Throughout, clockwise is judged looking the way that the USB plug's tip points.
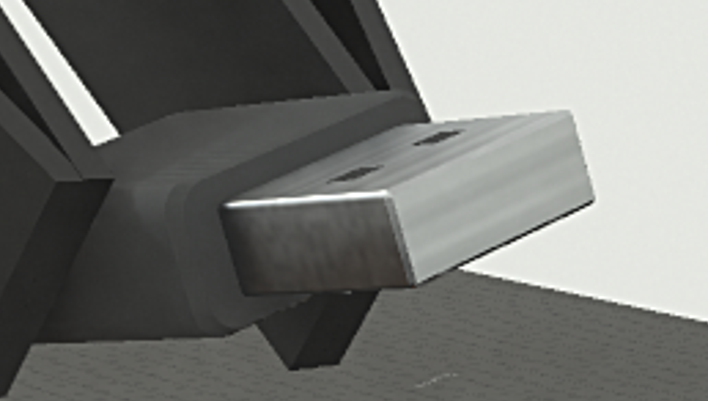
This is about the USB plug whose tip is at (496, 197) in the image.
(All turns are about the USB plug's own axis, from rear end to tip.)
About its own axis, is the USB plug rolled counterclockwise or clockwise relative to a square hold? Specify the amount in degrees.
clockwise, 16.3°
